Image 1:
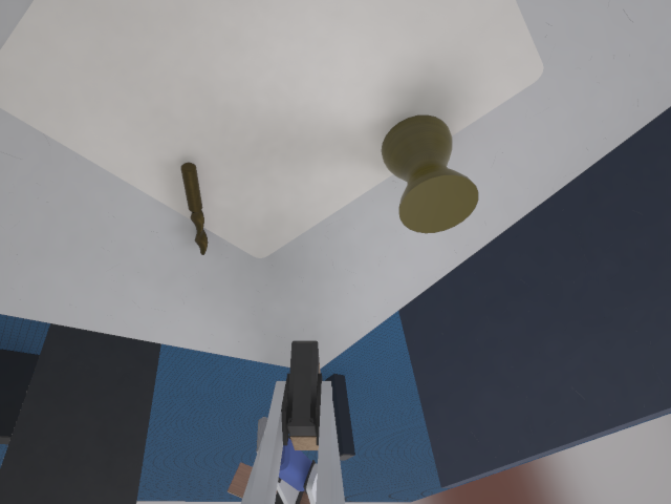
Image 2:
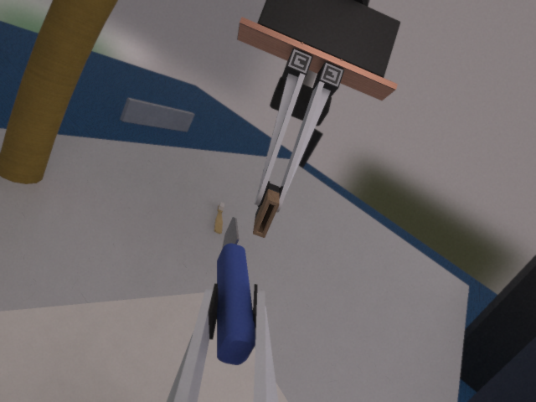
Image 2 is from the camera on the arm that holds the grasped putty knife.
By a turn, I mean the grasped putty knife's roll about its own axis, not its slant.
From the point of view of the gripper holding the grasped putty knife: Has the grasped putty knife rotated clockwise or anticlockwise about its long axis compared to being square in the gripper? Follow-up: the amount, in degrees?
Clockwise, 22°
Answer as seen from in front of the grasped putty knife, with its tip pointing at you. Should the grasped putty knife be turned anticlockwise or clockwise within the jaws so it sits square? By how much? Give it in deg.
Clockwise, 22°
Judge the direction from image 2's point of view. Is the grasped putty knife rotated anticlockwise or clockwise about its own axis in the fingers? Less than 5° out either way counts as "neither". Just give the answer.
Clockwise
